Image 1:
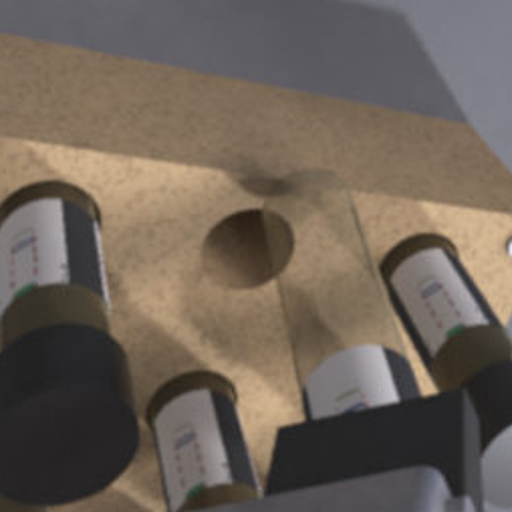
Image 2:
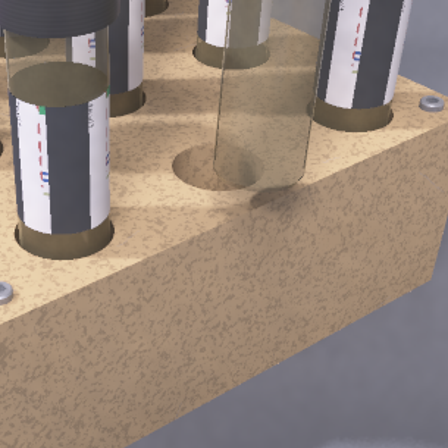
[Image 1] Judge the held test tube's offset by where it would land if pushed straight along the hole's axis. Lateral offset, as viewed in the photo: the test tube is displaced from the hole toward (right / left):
Right
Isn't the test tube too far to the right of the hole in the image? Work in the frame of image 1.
Yes
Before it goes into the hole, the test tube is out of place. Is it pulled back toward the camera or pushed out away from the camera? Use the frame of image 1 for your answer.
Pulled back
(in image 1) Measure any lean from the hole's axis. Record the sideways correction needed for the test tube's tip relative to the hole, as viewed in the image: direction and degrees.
Left, 6°
